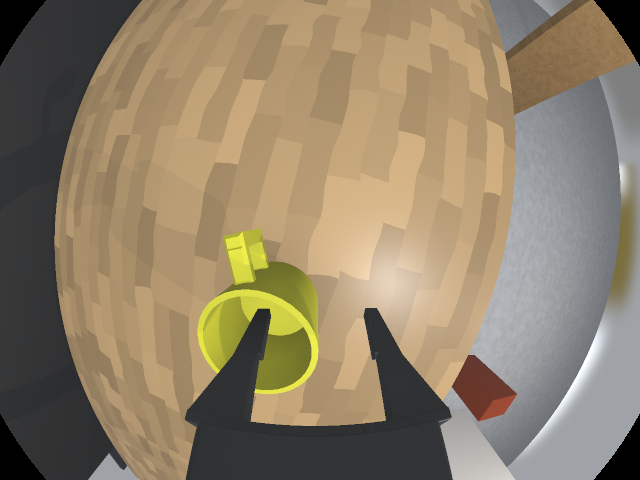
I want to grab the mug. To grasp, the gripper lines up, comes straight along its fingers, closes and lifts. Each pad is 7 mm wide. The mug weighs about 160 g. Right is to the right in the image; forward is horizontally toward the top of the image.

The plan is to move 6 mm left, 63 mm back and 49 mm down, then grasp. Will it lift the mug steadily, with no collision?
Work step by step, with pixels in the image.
Open fingertips: (280, 354) and (342, 354)
Their height above the table: 6 mm
Way in: clear.
Between the pads: nothing. They close 13 mm to the side of it.
Answer: No

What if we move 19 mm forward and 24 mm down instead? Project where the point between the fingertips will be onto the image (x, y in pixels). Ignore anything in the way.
(317, 272)

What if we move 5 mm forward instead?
(317, 304)

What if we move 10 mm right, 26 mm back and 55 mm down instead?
(328, 314)

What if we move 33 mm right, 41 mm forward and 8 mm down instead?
(373, 240)

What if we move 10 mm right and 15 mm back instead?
(333, 334)

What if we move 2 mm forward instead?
(317, 309)

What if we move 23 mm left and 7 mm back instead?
(278, 322)
